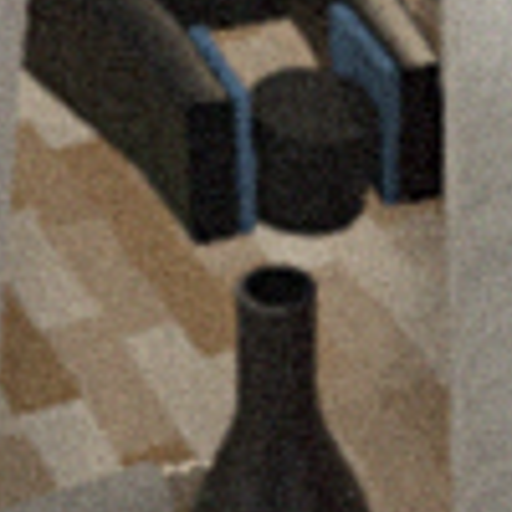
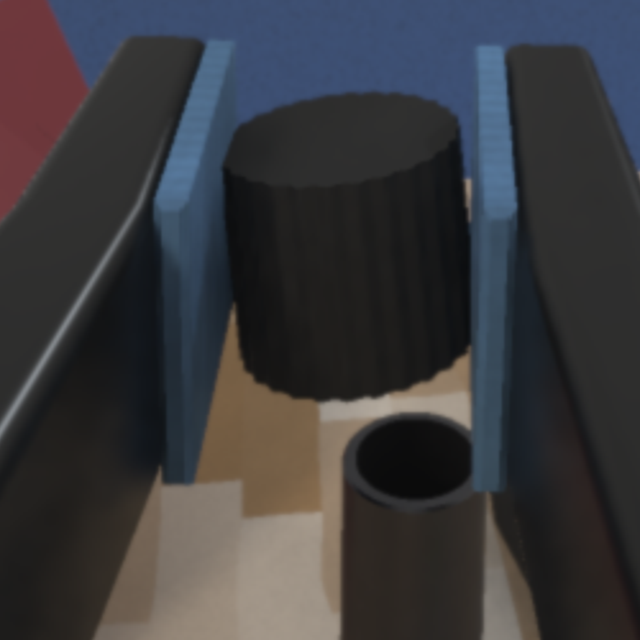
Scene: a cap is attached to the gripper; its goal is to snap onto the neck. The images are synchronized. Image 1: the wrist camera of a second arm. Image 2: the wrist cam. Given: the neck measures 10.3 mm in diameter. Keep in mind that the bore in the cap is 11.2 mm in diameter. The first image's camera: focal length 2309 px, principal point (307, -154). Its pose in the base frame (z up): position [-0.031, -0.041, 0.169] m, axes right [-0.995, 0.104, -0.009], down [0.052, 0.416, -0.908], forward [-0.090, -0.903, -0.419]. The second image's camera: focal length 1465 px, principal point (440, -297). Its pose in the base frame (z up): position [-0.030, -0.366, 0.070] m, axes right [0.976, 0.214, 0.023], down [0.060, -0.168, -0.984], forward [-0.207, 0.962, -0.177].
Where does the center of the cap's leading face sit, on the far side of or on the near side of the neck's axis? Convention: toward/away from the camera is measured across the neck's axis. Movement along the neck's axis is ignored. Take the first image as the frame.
far side
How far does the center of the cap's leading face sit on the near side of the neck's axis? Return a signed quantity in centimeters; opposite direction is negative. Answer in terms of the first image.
-0.32
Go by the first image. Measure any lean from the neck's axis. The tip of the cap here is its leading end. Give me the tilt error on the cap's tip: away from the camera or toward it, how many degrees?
Away from the camera, 3°
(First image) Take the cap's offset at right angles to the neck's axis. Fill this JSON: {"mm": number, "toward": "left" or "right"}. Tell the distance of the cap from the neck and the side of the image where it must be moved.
{"mm": 3.1, "toward": "left"}
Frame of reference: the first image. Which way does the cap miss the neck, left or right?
right
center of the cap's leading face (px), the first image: (299, 197)
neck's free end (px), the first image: (275, 286)
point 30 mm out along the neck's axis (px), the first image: (271, 75)
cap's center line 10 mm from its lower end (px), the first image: (310, 130)
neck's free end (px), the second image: (415, 457)
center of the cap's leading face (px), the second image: (359, 334)
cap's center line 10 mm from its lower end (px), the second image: (345, 192)
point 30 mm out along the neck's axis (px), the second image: (424, 55)
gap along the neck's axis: 1.08 cm
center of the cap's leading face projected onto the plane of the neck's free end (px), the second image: (357, 477)
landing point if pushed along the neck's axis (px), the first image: (300, 270)
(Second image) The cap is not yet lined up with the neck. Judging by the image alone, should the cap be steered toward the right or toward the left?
Toward the right
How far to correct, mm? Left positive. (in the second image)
-4.0 mm
